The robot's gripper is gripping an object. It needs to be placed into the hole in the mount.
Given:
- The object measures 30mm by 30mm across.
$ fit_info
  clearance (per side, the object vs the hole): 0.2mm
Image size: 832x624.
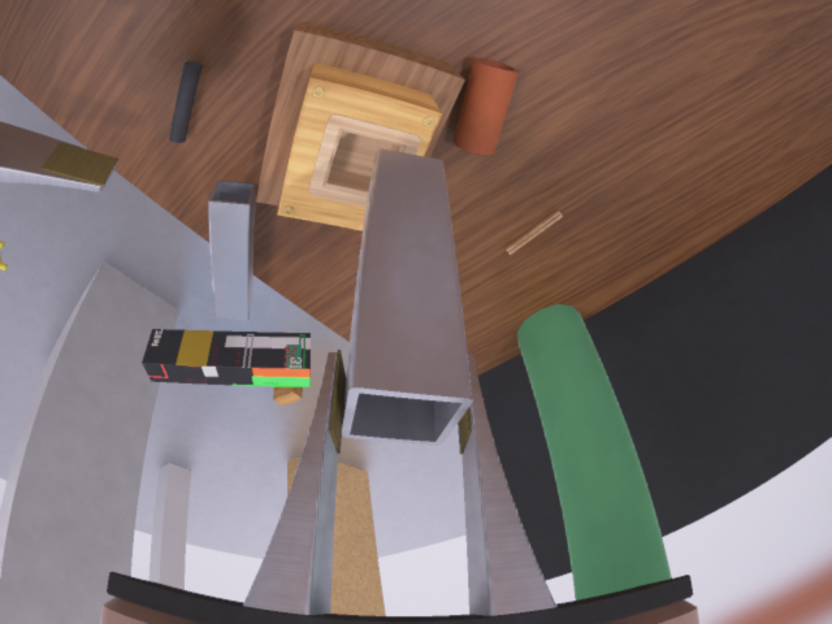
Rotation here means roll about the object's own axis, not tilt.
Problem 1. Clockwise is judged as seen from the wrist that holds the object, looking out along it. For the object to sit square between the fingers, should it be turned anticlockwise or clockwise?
Anticlockwise
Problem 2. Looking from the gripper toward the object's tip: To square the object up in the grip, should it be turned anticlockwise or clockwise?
Anticlockwise
